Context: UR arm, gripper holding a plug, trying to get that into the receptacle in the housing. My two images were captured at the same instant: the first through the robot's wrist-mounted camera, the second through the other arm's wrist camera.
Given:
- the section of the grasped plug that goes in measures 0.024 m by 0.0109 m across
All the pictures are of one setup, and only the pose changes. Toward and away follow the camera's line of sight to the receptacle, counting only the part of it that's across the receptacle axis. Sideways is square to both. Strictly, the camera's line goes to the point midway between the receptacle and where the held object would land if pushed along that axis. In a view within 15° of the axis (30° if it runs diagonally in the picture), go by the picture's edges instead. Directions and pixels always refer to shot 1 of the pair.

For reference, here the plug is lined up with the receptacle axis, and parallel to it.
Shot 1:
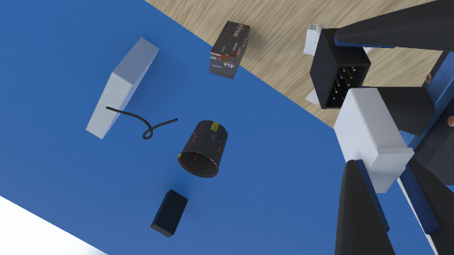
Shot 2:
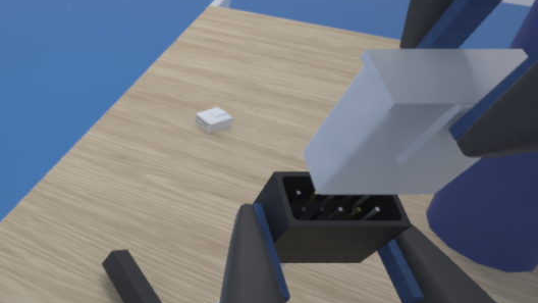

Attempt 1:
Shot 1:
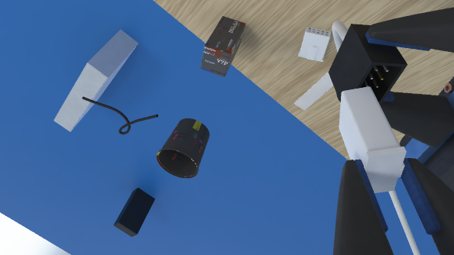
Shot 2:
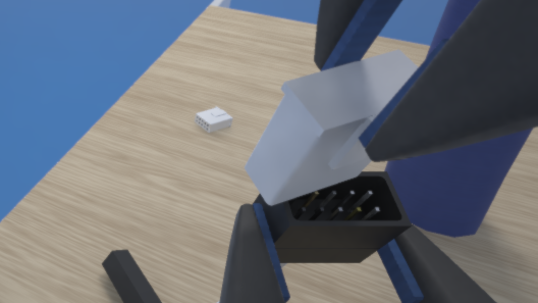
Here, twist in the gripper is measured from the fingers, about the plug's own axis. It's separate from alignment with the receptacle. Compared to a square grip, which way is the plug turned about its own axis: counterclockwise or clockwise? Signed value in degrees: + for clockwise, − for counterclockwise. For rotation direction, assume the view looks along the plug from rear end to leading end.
-13

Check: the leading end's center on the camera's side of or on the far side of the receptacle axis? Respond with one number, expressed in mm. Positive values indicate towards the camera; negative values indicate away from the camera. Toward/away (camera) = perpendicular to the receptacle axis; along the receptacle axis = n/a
-3.5

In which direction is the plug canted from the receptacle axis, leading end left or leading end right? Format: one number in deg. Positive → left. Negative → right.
0

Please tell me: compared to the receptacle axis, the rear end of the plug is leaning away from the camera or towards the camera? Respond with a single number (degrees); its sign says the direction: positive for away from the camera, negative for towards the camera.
0
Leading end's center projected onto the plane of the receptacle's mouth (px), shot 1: (351, 103)
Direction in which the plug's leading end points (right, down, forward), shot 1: [-0.04, -0.71, 0.70]
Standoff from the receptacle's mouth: 2.7 mm

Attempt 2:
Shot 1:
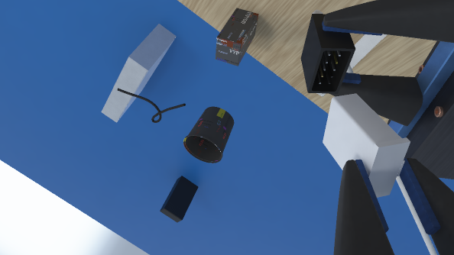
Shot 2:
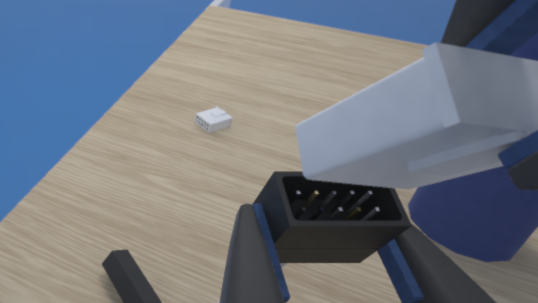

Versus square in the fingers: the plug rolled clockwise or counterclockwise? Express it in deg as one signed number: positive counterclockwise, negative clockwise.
1

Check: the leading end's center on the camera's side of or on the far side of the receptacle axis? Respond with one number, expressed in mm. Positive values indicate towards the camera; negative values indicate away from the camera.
-7.1

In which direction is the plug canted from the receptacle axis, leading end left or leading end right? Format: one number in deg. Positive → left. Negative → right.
19

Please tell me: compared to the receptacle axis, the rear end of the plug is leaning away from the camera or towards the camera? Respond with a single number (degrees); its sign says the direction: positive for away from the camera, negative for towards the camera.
-7
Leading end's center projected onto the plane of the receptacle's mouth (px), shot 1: (329, 83)
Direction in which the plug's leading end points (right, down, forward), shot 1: [-0.22, -0.53, 0.82]
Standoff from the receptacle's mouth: 19.8 mm
